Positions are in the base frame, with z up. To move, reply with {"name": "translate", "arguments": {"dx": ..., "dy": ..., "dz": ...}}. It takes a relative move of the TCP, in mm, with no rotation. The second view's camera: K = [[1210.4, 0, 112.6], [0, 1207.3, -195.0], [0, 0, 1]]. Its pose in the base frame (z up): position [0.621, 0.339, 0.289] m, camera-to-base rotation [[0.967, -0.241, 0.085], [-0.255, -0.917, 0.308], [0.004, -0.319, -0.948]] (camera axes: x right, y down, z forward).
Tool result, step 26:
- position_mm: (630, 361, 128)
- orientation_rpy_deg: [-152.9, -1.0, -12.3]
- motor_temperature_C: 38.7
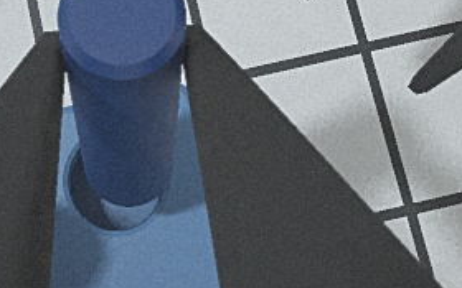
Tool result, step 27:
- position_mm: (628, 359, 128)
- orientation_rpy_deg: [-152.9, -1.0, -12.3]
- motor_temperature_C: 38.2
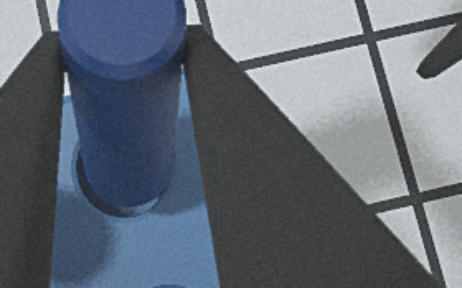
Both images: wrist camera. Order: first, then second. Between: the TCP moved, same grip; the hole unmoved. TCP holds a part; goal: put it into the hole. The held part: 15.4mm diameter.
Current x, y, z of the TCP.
(628, 359, 128)

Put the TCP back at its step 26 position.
{"name": "translate", "arguments": {"dx": 2, "dy": 2, "dz": 0}}

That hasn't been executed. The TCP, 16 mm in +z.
{"name": "translate", "arguments": {"dx": 0, "dy": 0, "dz": 16}}
